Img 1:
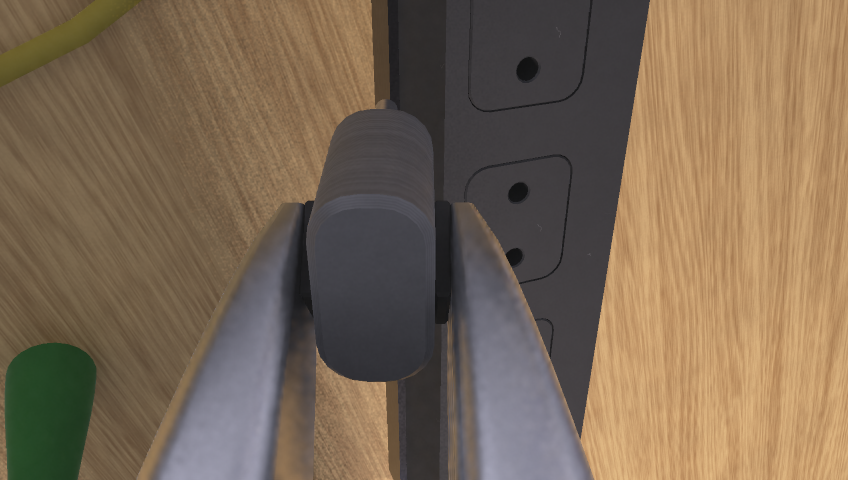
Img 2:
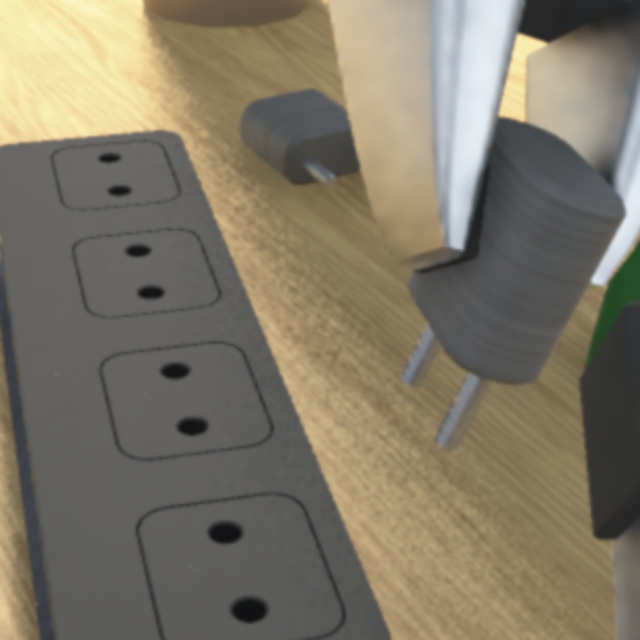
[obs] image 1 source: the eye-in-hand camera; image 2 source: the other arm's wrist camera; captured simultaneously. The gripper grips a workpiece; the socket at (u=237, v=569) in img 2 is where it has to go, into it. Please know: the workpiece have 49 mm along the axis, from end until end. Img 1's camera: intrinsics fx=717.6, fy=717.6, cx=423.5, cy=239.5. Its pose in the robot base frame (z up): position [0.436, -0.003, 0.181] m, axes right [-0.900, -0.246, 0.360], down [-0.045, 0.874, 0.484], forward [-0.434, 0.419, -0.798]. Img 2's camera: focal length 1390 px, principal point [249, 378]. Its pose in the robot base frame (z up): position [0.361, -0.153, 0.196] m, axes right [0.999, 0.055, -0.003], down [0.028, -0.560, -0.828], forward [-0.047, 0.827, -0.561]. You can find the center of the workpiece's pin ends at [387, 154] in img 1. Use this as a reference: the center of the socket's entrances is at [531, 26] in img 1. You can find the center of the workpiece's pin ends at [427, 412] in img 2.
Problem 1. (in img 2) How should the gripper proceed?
Swing the workpiece's tail end 20 degrees left and 7 degrees to the near side, pivoting on its leading end. Move the workpiece 31 mm left and 29 mm to the near side. Then push it straight in.

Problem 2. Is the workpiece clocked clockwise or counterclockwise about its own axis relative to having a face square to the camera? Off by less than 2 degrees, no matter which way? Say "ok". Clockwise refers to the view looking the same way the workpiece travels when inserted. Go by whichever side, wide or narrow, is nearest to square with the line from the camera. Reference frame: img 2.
Counterclockwise

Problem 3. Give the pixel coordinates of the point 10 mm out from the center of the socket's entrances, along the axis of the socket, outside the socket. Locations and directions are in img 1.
[555, 38]

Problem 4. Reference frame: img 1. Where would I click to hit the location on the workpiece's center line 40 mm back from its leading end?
[376, 264]

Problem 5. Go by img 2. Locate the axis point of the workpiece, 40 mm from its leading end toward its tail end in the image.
[529, 211]

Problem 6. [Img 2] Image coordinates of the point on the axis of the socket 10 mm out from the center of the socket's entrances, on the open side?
[236, 522]

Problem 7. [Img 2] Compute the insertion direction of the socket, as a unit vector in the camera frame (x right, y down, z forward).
[0.00, 0.83, 0.56]

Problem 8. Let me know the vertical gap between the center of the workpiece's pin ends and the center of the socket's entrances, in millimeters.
12 mm

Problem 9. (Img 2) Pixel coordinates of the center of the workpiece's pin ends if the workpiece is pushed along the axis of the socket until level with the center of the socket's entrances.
[422, 469]

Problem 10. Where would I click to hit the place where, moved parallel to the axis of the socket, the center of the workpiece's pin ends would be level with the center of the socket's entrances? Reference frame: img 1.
[369, 131]
